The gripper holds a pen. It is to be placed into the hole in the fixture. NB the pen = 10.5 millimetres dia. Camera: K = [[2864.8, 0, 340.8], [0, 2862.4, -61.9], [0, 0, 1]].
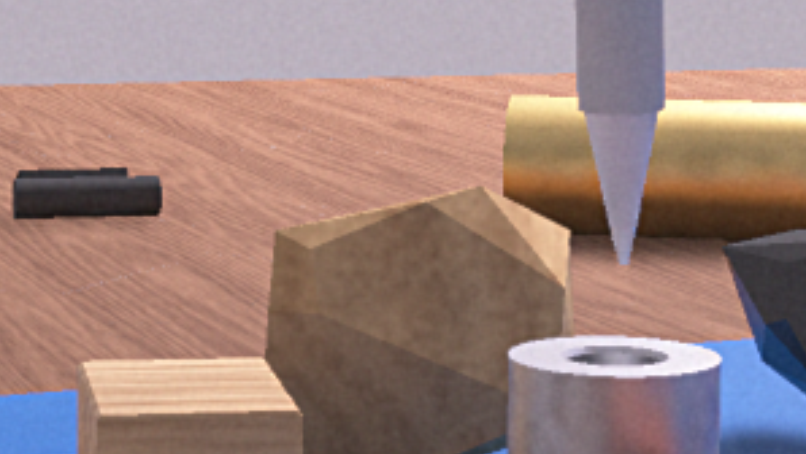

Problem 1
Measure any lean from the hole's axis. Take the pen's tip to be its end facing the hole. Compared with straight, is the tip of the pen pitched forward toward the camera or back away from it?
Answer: The tip is pitched back away from the camera.

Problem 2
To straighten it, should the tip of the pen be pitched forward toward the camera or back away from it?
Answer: The tip should be pitched forward toward the camera.

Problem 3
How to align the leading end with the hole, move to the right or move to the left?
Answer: left

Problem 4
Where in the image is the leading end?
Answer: [623, 264]

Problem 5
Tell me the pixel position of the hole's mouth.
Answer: [614, 355]

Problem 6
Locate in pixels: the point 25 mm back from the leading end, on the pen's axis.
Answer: [620, 56]

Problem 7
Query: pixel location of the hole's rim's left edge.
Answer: [565, 354]

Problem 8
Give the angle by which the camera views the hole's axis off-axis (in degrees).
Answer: 79°

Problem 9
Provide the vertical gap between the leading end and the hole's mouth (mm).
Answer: 11 mm

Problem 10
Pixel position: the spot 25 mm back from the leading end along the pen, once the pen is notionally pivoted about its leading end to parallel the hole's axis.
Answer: [626, 55]

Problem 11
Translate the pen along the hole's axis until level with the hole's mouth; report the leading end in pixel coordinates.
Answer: [622, 352]
